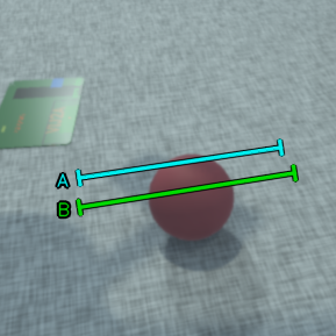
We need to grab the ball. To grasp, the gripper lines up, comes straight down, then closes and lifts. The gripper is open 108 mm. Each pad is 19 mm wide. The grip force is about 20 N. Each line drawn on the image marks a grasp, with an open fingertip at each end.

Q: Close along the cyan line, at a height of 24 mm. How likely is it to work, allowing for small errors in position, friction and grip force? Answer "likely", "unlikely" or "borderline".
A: unlikely
